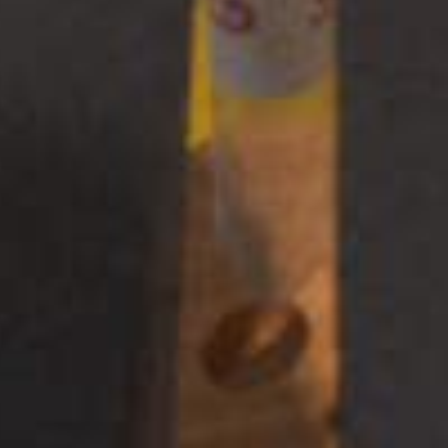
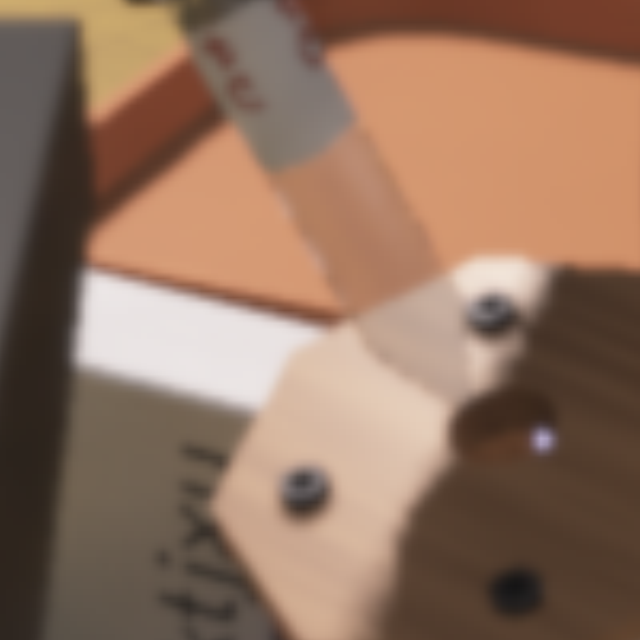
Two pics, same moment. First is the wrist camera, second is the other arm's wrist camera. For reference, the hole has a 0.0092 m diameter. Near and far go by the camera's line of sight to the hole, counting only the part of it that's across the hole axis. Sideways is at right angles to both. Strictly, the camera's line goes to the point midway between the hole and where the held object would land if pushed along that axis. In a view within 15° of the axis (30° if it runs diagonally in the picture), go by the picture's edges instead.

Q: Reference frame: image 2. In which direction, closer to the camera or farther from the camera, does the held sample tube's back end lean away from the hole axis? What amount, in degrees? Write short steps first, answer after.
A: If it were straight, the held sample tube would be seen about 48° from end-on
It's seen about 63° from end-on
Its back end leans 63 - 48 = 15° farther from the camera, so its tip points closer to the camera
Answer: farther, 15°
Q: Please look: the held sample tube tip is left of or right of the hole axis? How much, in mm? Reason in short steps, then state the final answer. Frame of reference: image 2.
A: Tip at (460, 399), hole at (501, 424)
Gap along the axis ≈ 2.6 mm
Pushed straight in, it lands at (466, 422)
Its miss has a component of 32.9 px left
Scale that way ≈ 12.43 px/mm
Offset = 32.9 / 12.43 = 2.6 mm
Answer: left, 2.6 mm
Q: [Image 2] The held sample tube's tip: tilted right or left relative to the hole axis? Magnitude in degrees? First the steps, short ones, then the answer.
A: Tip at (460, 399)
30 mm back along its center line: (281, 95)
If it were straight, that would be at (380, 107)
The difference has a component of 94.5 px left
At about 13.35 px/mm, that's 94.5 / 13.35 = 7.1 mm
Its back end leans asin(7.1 / 30) = 14° that way, so its tip points right
Answer: right, 14°
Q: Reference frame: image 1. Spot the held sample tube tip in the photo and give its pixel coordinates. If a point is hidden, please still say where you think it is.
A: (275, 305)
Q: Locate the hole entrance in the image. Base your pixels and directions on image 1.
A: (254, 344)
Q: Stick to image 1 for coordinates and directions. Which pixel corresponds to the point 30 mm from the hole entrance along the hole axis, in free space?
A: (100, 82)
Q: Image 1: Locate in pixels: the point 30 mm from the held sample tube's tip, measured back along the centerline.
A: (269, 12)
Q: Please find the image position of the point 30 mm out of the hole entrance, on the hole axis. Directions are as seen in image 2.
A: (425, 135)
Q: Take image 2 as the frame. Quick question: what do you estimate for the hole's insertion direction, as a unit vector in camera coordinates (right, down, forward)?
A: [0.20, 0.76, 0.62]
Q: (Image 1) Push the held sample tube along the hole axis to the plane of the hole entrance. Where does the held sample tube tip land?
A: (287, 325)
